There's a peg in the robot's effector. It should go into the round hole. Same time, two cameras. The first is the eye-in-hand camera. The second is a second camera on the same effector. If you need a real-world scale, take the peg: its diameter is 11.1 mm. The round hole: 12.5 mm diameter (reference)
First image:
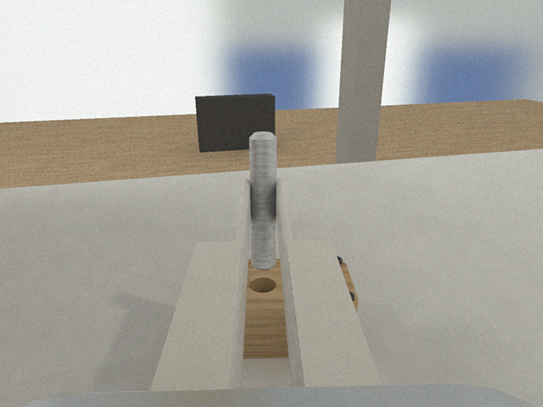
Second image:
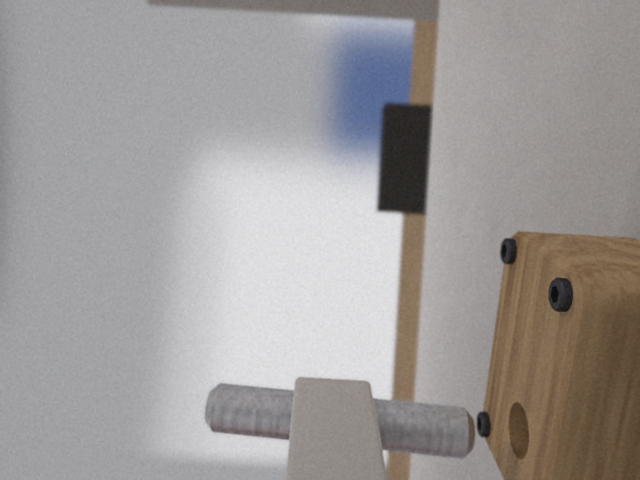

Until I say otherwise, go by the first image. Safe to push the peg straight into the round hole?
Not yet. Tilt the peg's back end 3.6° nearer to the camera, pivoting on its tip. Shift the peg 3.0 mm further from the camera. Then push it straight in.
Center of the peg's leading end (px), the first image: (263, 266)
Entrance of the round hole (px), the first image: (263, 284)
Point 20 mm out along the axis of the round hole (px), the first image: (262, 247)
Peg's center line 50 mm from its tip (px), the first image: (263, 158)
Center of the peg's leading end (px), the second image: (471, 433)
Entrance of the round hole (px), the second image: (518, 430)
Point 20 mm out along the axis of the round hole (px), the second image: (432, 425)
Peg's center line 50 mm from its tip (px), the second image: (252, 410)
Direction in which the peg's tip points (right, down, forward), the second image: [0.99, 0.08, -0.06]
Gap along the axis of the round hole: 11.7 mm
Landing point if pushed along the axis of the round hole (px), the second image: (523, 436)
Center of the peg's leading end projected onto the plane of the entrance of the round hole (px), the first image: (263, 288)
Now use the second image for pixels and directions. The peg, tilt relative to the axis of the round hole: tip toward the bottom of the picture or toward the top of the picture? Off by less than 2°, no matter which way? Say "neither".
Down
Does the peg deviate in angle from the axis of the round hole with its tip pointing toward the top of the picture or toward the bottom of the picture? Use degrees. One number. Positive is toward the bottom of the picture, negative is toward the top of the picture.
+2.5
